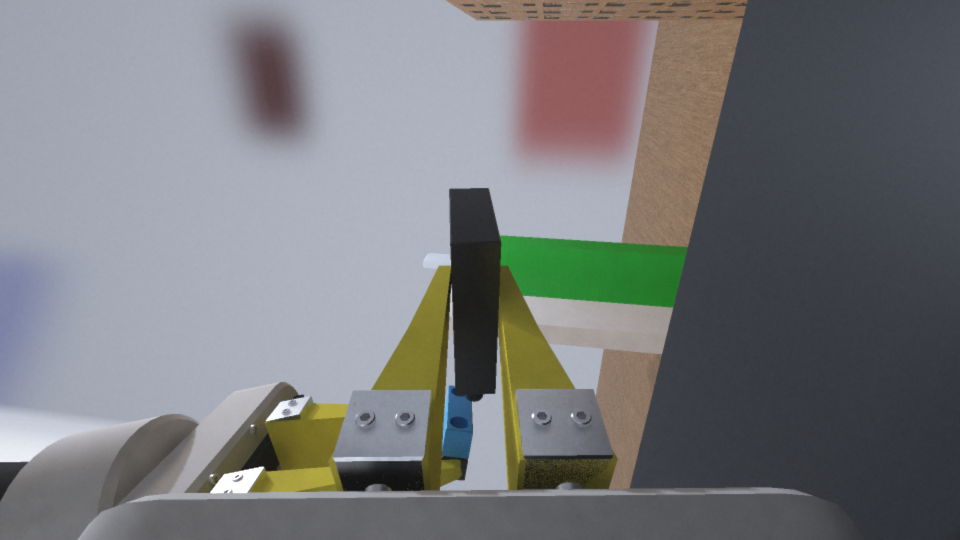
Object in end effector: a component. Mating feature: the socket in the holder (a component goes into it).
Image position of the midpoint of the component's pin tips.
(472, 374)
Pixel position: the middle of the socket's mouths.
(459, 406)
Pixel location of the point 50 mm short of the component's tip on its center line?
(472, 282)
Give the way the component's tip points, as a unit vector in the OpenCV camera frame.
[-0.01, 0.84, 0.54]
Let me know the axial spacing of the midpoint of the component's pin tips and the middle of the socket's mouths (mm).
12.3 mm
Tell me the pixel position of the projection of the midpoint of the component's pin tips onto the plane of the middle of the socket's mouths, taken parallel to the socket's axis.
(468, 398)
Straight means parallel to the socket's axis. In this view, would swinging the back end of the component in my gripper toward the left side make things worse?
Yes
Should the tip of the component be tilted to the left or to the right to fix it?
The tip should be tilted to the left.
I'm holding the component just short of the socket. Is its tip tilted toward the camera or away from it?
Away from the camera.
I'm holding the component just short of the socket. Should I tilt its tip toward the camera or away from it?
Toward the camera.
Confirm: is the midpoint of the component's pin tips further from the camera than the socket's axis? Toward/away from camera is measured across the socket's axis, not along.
yes
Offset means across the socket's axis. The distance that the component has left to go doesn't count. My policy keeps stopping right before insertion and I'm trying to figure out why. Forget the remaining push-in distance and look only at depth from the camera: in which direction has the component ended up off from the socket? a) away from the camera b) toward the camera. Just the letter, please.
a
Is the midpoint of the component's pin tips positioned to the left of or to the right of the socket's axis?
right
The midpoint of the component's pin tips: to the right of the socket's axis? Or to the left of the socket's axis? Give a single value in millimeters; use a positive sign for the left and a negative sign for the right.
-3.2
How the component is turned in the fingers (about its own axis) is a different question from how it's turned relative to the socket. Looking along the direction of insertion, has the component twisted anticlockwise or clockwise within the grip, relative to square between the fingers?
anticlockwise
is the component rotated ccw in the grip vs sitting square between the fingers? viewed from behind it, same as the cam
yes
